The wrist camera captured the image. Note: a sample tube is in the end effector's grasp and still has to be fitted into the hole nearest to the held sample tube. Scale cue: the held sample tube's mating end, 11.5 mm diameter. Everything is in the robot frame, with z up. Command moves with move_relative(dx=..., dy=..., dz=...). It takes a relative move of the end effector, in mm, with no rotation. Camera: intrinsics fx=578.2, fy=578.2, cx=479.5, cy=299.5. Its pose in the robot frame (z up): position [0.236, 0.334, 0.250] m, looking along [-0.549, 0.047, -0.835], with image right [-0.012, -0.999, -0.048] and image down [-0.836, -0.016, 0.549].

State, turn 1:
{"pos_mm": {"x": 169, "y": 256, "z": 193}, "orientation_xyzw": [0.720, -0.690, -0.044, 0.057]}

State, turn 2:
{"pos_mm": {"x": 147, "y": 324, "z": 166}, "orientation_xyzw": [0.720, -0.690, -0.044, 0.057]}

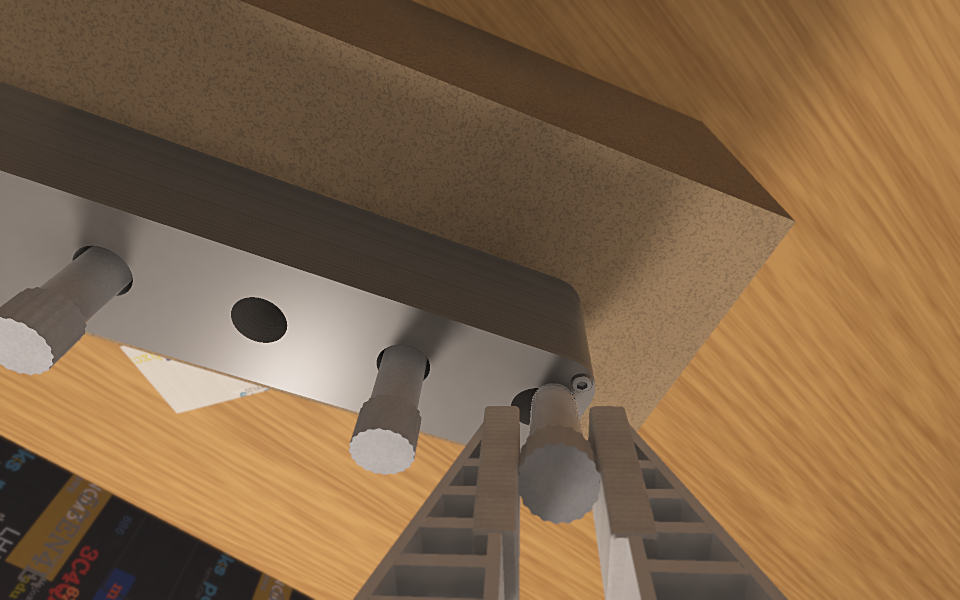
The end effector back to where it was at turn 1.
move_relative(dx=22, dy=-68, dz=27)
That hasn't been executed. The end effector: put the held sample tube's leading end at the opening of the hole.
move_relative(dx=-4, dy=4, dz=-3)
